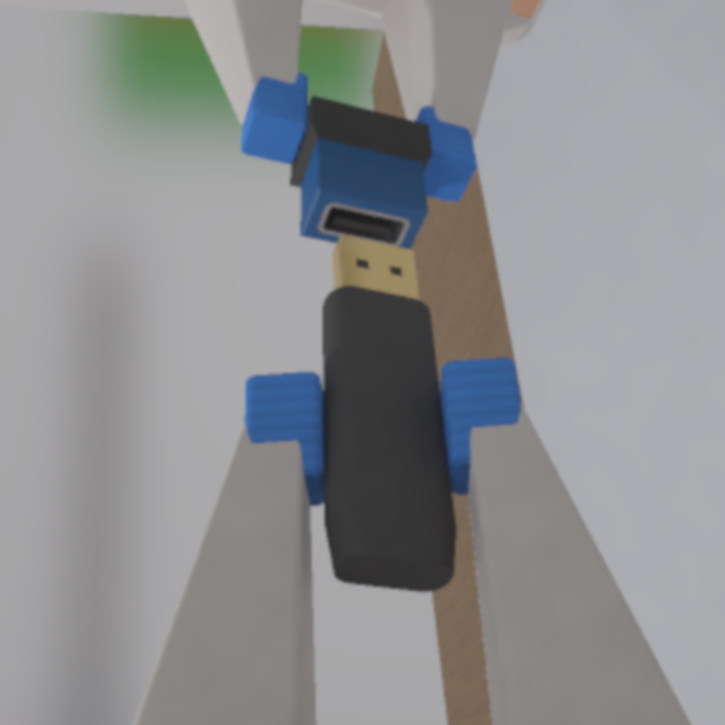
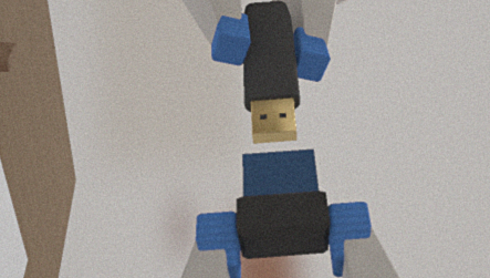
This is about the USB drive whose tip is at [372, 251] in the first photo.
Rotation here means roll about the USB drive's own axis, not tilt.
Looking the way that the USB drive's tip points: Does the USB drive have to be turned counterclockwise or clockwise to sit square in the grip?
counterclockwise
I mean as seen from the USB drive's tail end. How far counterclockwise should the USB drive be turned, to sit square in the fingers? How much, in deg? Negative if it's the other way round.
22
